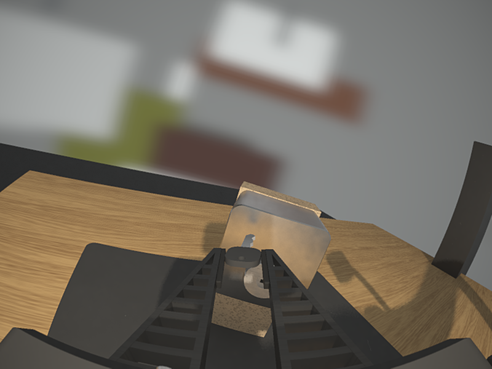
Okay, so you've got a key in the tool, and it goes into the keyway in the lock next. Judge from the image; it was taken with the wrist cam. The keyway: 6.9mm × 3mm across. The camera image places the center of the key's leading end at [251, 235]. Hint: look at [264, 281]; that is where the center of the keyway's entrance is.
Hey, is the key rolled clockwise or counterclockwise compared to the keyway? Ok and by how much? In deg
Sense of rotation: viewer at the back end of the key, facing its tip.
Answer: Hard to tell from this view: probably between 11 degrees clockwise and 21 degrees counterclockwise. I'd look again from closer, or from another side.
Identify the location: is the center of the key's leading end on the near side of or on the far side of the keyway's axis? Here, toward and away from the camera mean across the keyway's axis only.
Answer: near side
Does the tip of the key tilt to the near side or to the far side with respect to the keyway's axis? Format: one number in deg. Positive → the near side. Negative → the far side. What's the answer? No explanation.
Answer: -1
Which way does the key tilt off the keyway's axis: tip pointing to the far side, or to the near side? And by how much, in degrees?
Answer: 1 degree to the far side
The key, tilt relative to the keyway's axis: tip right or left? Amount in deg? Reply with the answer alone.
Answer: 4 degrees right
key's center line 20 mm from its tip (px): [246, 247]
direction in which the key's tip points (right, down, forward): [0.16, -0.14, 0.98]
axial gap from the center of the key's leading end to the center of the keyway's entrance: 2.5 mm
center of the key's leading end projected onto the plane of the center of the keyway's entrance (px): [251, 234]
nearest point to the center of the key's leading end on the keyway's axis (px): [264, 283]
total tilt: 4 degrees
